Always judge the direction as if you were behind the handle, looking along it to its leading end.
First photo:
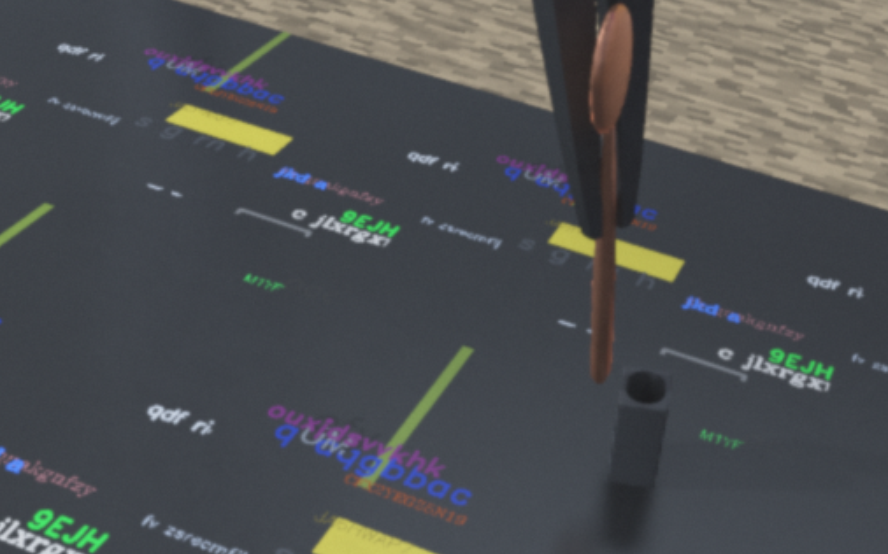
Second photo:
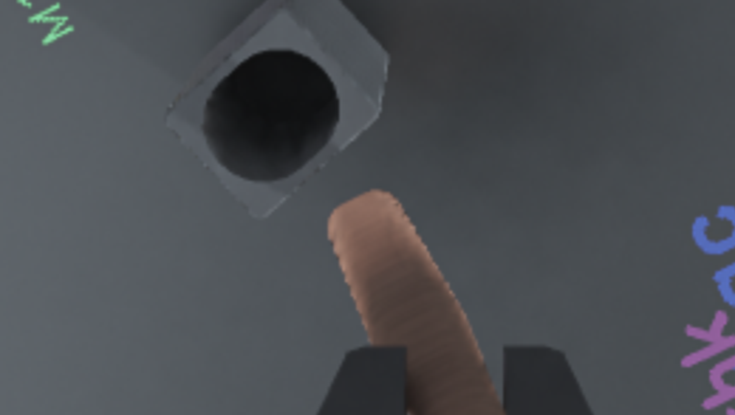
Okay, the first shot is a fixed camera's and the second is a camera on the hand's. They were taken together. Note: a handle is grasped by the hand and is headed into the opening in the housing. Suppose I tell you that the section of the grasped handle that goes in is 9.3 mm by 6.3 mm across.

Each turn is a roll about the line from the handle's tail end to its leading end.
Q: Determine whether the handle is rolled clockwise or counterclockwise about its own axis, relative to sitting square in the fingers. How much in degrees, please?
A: Counterclockwise, 26°
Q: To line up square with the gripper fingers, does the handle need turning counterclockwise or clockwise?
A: Clockwise
